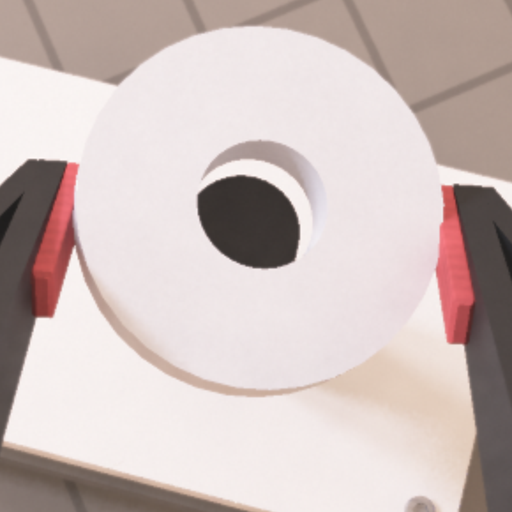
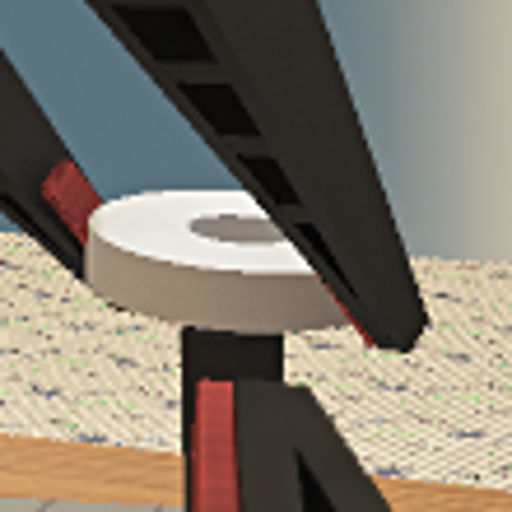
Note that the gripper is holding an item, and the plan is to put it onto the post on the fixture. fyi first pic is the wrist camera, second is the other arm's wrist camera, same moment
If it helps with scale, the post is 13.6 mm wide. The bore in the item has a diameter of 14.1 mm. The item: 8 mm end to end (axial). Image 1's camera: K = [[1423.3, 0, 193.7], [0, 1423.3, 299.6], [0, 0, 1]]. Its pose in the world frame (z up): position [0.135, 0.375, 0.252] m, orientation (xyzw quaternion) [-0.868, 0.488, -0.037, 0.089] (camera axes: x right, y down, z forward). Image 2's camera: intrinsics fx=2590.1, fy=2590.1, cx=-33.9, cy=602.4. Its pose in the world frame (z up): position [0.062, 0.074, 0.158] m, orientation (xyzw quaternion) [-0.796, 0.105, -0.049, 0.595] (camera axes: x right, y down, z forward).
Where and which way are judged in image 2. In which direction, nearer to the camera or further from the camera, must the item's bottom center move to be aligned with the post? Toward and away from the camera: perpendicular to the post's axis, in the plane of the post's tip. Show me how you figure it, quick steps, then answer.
Image 2: bottom at [236, 287], post at [231, 328]
Image 1: bottom at [250, 220], post at [241, 232]
Let g be the gap along the axis, d the offset away from image 2's camera, and s the offset to the right in image 2
s ≈ 0.7 mm
In image 2 it looks 5.3 mm out along the axis: 0.98 g + 0.19 d = 5.3
In image 1 it looks 1.0 mm across the axis (right is positive): -0.68 d + 0.74 s = 1.0
Solving: g = 5.5 mm, d = -0.7 mm
=> further
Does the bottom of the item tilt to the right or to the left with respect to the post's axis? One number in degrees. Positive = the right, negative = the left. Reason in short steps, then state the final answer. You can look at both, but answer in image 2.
Bottom at [236, 287]
10 mm back along its center line: [243, 212]
If it were straight, that would be at [235, 210]
The difference has a component of 8.0 px to the right
At about 7.8 px/mm, that's 8.0 / 7.8 = 1.0 mm
Its top leans asin(1.0 / 10) = 6° that way, so its bottom points to the left
=> -6
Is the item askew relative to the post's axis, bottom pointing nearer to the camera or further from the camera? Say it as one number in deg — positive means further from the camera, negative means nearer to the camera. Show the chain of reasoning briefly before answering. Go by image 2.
If it were straight, the item would be seen about 80° from end-on
It's seen about 74° from end-on
Its top leans 80 - 74 = 6° nearer to the camera, so its bottom points further from the camera
=> 6
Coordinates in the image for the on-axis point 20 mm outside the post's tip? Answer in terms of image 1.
[243, 185]
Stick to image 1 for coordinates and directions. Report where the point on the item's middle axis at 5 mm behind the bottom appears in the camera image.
[258, 210]
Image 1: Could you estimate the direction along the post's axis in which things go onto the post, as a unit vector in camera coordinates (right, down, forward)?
[0.02, 0.19, 0.98]
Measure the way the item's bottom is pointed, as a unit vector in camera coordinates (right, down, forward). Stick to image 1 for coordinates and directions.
[-0.12, 0.17, 0.98]
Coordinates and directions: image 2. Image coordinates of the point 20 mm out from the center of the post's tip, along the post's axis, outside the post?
[228, 175]
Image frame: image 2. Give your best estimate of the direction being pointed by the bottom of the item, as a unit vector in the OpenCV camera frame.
[-0.04, 0.92, 0.40]
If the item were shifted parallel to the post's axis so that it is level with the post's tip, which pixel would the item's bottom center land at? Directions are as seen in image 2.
[237, 329]
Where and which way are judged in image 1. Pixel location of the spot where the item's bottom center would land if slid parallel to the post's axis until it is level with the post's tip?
[249, 232]
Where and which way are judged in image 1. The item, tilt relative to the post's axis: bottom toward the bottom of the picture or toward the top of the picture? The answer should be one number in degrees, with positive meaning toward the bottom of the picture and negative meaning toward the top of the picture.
-1
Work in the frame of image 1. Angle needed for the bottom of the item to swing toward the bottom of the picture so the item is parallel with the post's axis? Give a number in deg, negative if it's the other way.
1
